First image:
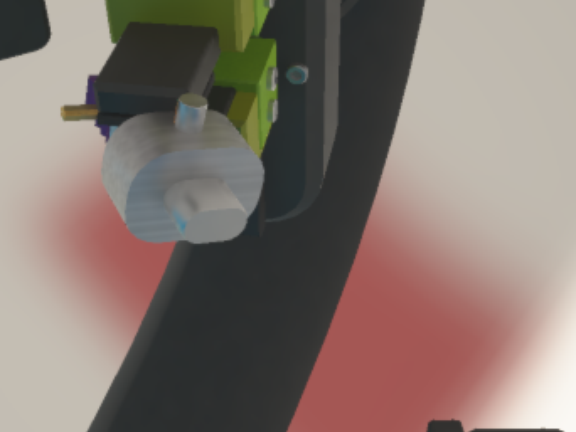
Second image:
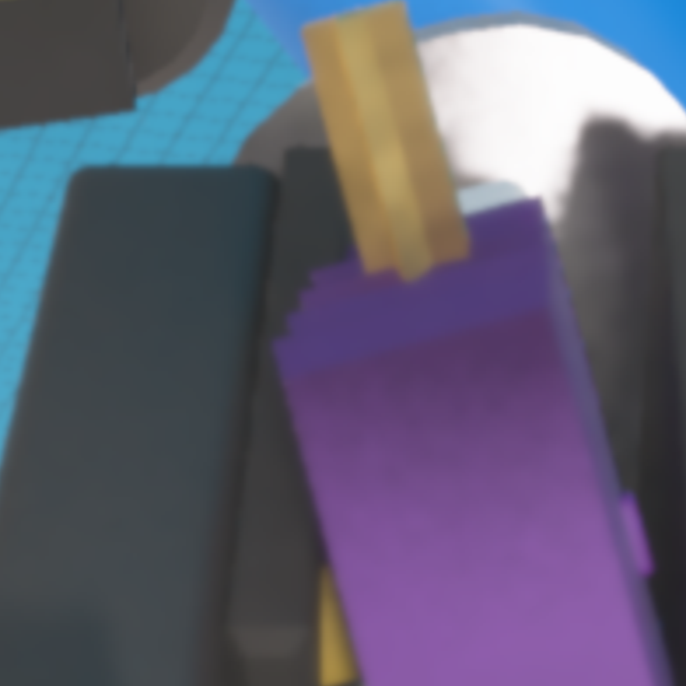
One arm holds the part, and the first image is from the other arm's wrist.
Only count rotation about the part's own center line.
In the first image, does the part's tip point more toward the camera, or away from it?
toward
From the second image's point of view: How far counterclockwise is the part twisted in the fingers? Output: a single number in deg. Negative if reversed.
15.4
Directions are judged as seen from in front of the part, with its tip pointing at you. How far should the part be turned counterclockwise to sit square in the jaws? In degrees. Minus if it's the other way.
15.4
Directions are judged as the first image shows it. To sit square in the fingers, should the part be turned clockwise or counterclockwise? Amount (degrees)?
counterclockwise, 15.4 degrees
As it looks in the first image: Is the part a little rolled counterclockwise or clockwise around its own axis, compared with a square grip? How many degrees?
clockwise, 15.4 degrees
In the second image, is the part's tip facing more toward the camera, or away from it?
away
